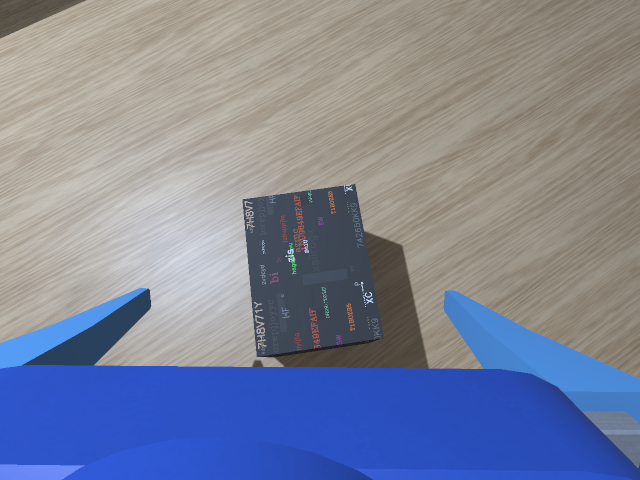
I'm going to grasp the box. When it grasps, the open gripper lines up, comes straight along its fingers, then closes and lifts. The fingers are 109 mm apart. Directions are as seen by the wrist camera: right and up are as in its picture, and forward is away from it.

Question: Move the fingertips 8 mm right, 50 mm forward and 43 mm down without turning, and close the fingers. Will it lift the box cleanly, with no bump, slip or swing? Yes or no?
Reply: No

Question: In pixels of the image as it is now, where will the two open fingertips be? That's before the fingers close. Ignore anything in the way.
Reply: (210, 368) and (428, 370)

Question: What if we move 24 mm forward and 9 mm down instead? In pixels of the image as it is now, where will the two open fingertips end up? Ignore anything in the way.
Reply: (175, 310) and (426, 312)

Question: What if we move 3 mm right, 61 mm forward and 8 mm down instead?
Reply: (206, 295) and (412, 296)

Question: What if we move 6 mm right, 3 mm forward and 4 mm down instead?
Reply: (171, 306) and (458, 308)
